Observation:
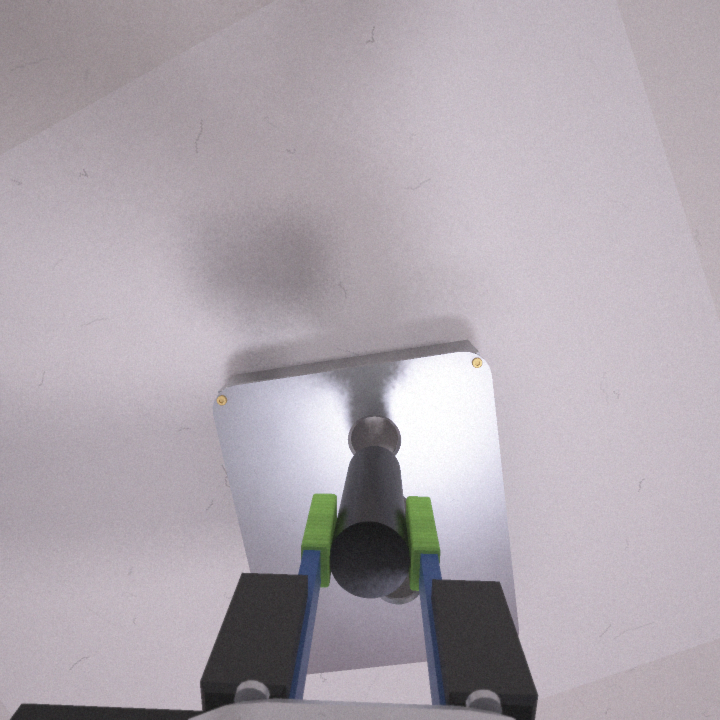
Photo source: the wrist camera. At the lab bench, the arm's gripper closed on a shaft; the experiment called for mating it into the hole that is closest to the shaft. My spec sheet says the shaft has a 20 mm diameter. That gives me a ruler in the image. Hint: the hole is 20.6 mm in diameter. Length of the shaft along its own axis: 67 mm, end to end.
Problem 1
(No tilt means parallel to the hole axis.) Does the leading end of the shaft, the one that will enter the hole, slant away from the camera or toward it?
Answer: away
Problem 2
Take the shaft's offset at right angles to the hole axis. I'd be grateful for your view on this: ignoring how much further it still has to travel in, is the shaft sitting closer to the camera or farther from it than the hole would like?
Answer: farther
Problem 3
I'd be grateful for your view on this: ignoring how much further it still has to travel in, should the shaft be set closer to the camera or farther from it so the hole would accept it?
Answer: closer
